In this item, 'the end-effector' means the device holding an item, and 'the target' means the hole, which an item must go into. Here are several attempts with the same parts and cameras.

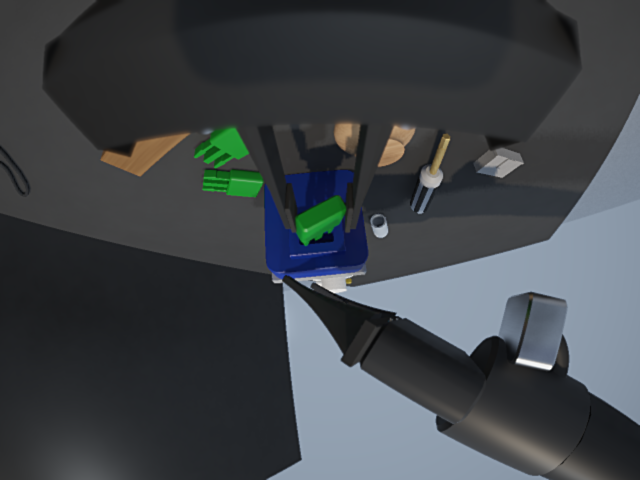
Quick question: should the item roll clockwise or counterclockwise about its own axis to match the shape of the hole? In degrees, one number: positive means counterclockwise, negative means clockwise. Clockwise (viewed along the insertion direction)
-25

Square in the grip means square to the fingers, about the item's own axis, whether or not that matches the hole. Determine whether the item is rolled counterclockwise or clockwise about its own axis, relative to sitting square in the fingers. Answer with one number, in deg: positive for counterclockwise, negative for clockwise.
+31

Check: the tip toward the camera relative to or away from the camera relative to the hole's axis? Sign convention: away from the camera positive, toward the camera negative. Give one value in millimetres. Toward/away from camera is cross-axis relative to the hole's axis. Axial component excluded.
+0.1
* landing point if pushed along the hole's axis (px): (316, 237)

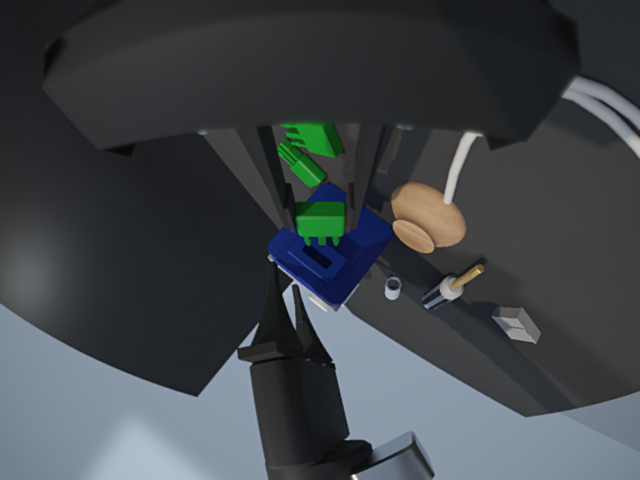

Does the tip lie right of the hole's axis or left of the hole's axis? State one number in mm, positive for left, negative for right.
-2.8

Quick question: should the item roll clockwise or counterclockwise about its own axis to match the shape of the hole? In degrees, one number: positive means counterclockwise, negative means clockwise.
-38

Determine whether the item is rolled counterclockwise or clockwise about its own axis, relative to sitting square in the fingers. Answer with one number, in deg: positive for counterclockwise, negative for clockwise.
0

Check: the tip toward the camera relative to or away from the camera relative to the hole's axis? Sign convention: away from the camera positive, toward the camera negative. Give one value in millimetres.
+4.4
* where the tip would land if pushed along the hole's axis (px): (321, 249)

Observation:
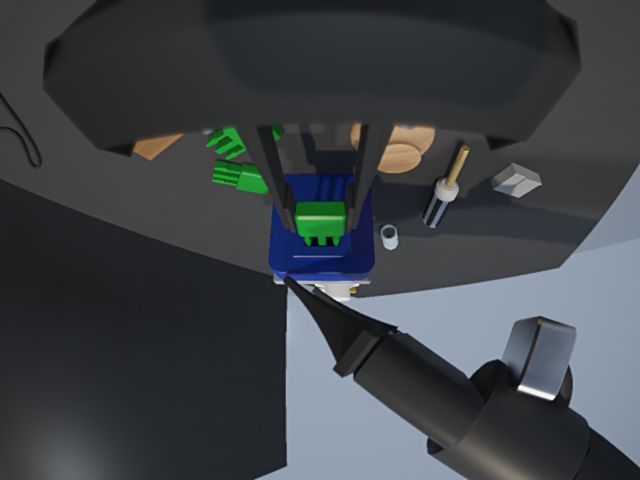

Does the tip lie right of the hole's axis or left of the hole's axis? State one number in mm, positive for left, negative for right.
0.0

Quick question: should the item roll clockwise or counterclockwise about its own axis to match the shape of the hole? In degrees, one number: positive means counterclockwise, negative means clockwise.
0

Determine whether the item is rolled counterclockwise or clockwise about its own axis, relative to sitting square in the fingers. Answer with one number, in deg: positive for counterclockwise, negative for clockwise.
0

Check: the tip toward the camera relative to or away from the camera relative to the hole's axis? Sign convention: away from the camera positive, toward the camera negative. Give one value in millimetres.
0.0
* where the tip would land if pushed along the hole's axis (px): (322, 240)

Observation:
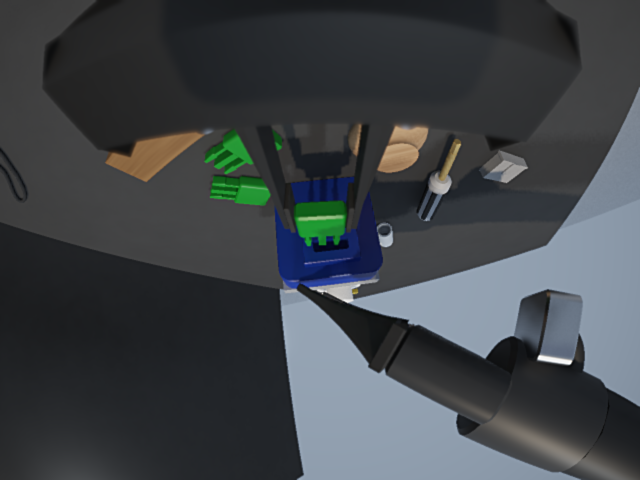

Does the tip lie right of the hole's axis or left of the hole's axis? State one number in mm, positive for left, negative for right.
+5.0

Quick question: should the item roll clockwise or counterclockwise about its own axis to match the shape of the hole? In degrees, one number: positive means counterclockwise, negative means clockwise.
+4

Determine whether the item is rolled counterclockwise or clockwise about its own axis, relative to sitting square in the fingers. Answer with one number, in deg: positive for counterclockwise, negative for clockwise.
+3

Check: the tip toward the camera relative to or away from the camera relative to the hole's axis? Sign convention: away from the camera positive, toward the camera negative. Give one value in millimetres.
+1.3
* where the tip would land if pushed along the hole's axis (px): (322, 242)

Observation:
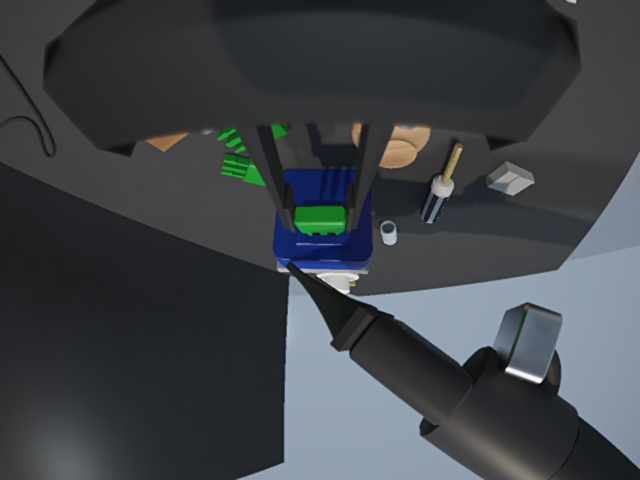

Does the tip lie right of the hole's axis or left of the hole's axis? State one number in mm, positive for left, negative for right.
-0.2

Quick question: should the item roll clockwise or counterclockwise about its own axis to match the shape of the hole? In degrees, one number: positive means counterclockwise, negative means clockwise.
-1

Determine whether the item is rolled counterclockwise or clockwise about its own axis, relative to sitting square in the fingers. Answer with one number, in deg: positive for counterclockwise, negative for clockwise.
0

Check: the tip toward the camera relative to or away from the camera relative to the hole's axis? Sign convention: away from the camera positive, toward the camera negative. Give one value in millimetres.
-4.1
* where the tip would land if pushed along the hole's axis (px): (324, 235)

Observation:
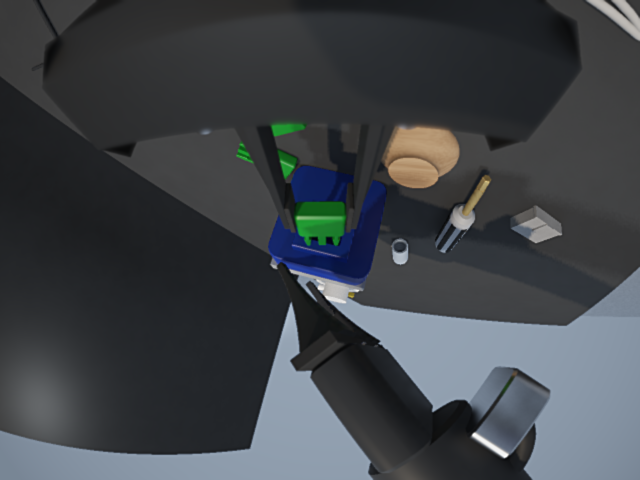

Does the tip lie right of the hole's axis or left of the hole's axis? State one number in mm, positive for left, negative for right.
+0.9

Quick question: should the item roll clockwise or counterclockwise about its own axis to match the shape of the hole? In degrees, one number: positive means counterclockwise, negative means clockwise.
-15

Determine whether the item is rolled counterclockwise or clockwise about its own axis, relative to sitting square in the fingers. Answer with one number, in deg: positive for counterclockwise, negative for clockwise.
0

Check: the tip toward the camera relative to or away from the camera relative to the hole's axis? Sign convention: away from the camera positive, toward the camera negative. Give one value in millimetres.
-2.4
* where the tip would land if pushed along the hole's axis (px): (322, 240)
